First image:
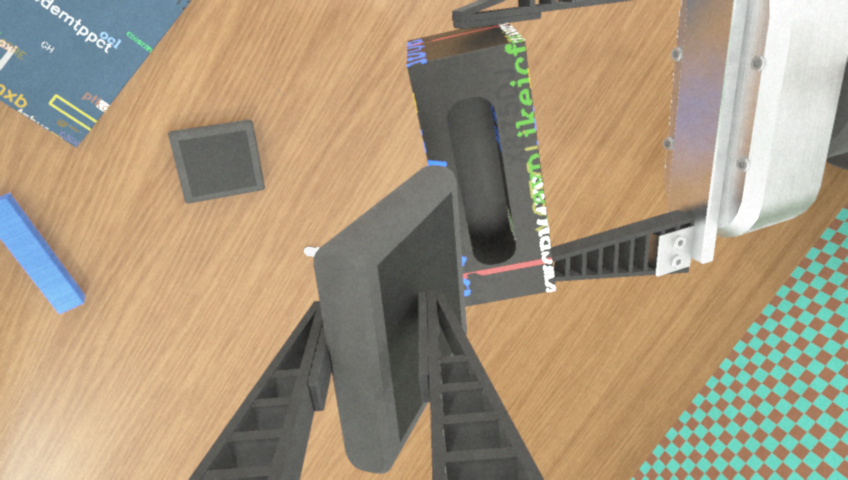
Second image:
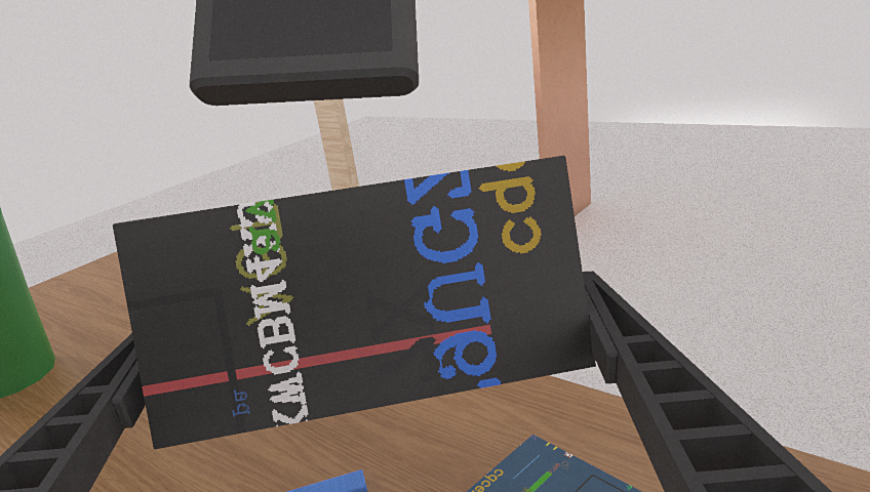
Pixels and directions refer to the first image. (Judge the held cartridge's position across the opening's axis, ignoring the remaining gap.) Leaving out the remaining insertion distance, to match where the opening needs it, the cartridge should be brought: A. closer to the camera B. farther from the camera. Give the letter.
A
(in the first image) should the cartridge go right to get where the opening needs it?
yes
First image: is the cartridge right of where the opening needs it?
no
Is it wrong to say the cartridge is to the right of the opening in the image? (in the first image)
Yes
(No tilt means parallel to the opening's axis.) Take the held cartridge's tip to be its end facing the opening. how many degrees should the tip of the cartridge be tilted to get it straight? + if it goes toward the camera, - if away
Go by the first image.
+8.3°
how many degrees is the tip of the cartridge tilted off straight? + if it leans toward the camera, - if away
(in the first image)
-8.3°
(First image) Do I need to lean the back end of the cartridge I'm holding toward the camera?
No.
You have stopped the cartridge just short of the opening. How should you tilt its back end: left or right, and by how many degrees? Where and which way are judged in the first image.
Right, 20.2°
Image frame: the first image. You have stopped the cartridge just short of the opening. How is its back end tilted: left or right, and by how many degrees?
Left, 20.2°
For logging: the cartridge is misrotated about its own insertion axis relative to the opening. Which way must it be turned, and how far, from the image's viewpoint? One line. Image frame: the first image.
counterclockwise 5.7 degrees
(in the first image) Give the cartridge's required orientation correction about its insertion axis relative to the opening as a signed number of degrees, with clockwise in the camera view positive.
-5.7°
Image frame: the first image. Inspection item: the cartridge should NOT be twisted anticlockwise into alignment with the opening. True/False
False
